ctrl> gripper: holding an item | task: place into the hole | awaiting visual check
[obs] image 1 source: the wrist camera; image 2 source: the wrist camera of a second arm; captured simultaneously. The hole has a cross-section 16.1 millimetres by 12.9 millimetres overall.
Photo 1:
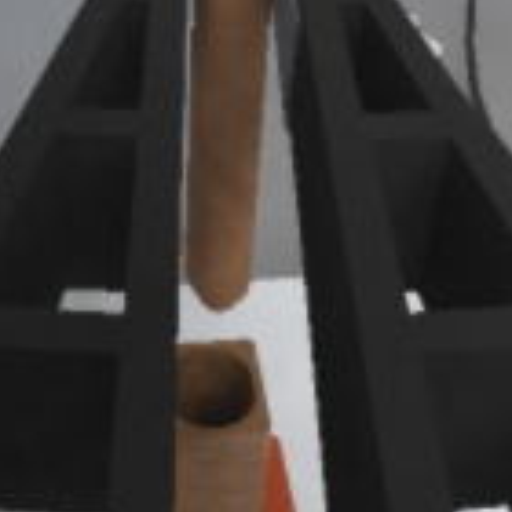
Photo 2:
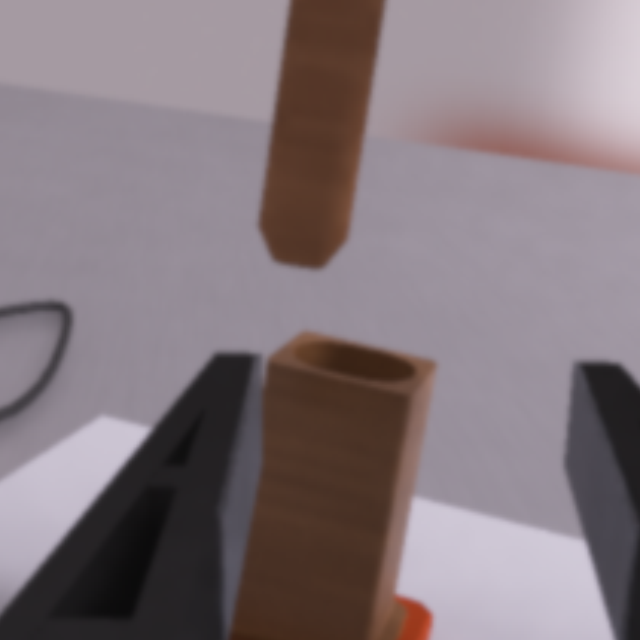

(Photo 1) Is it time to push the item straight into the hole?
Not yet. Turn the item 15° clockwise, as seen from its top. Move the item 10 mm toward the viewer. Then slide it straight in.
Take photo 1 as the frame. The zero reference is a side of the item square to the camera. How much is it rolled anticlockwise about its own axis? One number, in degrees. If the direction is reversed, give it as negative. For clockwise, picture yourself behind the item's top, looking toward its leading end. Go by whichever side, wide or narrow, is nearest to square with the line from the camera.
24
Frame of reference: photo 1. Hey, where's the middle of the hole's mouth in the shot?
[211, 387]
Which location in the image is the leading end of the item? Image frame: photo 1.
[215, 295]
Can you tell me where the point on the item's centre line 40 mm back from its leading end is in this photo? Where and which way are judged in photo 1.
[226, 87]
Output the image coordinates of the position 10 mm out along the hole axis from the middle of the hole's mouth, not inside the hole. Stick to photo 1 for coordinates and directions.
[213, 346]
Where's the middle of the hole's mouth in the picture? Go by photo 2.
[354, 360]
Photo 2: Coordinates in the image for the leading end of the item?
[298, 262]
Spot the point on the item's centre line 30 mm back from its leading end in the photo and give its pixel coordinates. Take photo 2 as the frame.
[333, 27]
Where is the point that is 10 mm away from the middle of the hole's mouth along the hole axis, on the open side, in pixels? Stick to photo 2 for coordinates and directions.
[367, 285]
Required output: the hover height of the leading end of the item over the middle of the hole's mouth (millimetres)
11 mm
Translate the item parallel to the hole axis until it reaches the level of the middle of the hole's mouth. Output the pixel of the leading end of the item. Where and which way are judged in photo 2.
[286, 340]
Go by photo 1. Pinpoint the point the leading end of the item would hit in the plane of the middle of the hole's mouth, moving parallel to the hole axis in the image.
[213, 339]
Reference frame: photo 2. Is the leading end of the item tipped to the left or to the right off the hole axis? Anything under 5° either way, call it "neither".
neither
